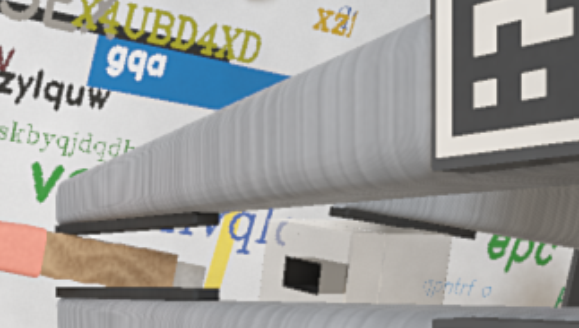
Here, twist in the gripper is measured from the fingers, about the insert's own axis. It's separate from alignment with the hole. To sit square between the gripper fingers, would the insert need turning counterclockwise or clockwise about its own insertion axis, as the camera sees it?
Counterclockwise
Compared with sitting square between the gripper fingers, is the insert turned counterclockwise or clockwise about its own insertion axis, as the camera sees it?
Clockwise
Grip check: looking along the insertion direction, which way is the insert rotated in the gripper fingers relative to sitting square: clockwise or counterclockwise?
Clockwise
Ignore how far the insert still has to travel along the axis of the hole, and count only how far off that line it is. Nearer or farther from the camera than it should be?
farther
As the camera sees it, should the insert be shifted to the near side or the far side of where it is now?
the near side
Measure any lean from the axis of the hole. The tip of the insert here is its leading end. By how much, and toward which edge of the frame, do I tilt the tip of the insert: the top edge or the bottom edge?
8.7° toward the top edge
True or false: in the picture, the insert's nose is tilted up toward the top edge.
False
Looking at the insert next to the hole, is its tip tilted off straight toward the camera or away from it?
Its tip is tilted off toward the camera.
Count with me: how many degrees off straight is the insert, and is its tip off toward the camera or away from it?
7.2 degrees, toward the camera.
